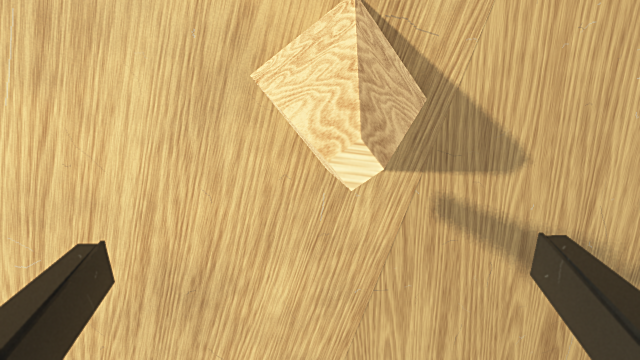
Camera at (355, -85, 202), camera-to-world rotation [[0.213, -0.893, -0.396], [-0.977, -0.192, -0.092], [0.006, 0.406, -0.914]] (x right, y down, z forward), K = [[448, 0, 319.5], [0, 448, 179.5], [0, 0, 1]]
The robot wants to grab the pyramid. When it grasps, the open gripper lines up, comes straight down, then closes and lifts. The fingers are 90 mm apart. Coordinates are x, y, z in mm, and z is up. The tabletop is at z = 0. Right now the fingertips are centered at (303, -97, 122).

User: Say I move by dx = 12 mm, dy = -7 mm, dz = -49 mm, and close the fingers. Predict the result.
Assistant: It's held firmly, and lifts cleanly.
